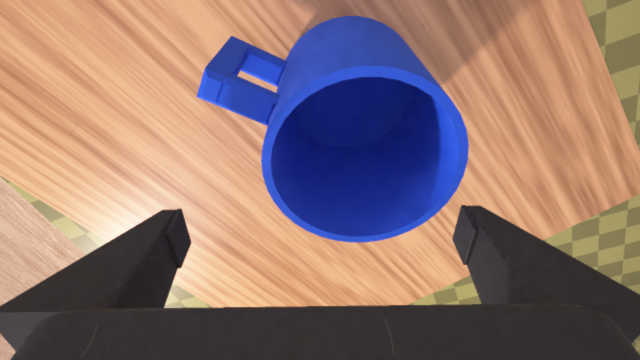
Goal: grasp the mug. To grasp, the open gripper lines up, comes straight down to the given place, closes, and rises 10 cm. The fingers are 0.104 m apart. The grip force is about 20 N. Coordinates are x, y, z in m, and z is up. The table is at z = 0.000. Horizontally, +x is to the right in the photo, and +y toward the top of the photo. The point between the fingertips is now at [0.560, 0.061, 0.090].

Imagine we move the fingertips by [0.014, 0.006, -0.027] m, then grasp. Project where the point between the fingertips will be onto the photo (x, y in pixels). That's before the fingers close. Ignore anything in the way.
[352, 172]

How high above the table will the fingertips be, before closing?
0.063 m

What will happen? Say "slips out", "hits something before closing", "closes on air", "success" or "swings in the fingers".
success
